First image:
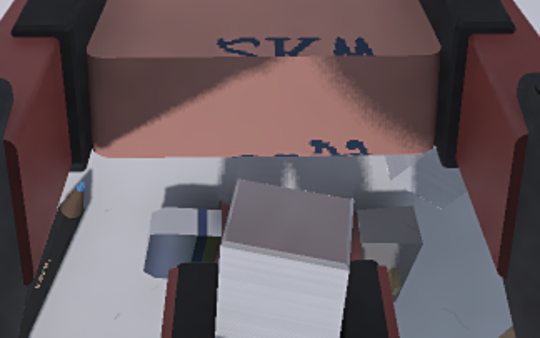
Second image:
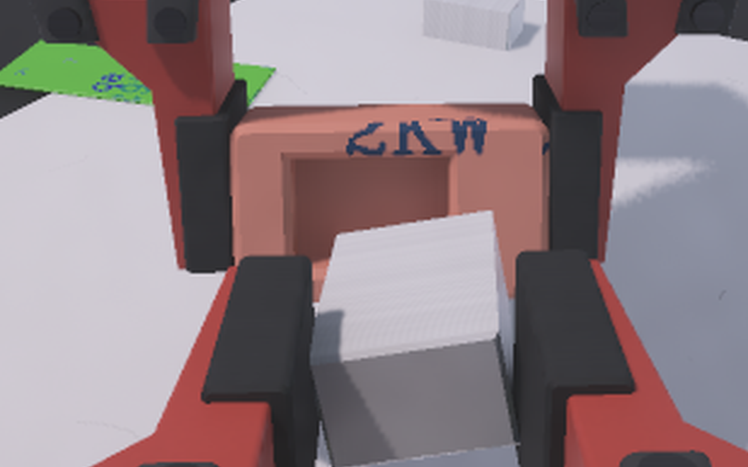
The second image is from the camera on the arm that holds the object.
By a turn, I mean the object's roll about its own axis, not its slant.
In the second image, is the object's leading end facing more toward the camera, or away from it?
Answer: away

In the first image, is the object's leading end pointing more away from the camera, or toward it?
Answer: toward

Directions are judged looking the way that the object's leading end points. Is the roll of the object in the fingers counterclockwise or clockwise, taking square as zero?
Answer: counterclockwise
